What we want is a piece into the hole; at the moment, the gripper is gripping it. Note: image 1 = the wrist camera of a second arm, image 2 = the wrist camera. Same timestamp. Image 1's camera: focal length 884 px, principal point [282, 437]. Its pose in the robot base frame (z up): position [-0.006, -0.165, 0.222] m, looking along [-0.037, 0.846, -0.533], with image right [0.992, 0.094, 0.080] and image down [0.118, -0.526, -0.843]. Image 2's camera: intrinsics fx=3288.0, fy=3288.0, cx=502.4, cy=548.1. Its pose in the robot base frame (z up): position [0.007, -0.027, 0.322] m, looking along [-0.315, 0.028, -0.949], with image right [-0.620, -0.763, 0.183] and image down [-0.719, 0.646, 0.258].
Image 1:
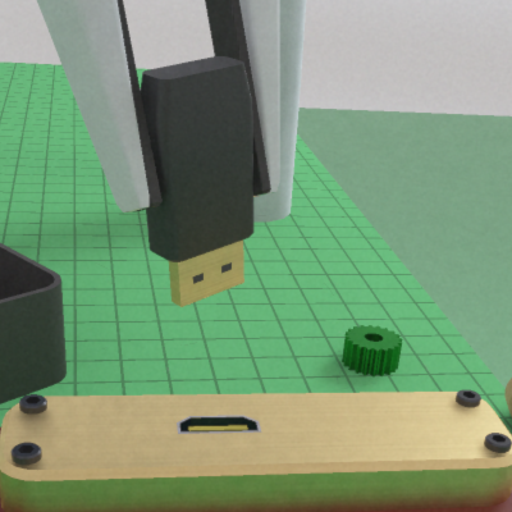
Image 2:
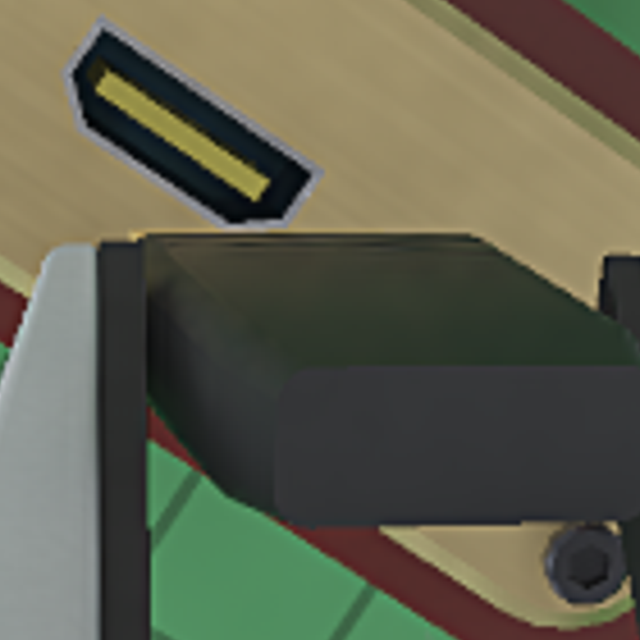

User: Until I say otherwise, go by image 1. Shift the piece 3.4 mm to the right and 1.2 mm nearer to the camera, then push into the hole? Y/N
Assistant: No. Tilt the piece's back end 4 deg to the right and 4 deg further from the camera, pivoting on its leading end. Turn it 33 deg clockwise, as seen from its back end. Then make that move, and push it straight in.
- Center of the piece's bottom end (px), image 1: [205, 291]
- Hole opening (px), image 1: [218, 424]
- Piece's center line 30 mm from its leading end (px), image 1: [196, 116]
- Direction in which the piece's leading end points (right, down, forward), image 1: [0.00, 0.81, 0.59]
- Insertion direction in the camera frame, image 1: [-0.08, 0.84, 0.53]
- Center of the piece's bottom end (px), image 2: [267, 275]
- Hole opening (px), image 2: [183, 138]
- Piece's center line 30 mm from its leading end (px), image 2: [422, 406]
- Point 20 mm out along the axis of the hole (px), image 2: [219, 192]
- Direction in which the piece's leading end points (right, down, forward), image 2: [-0.28, -0.26, 0.92]
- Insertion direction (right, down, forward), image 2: [-0.18, -0.26, 0.95]
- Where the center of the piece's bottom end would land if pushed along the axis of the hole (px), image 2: [214, 192]
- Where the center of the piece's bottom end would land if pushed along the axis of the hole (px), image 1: [200, 420]
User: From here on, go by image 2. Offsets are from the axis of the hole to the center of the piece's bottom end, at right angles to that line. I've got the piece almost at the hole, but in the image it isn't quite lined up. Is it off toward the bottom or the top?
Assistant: bottom
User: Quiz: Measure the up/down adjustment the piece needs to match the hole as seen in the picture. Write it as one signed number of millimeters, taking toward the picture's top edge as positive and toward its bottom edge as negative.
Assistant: +3.2 mm
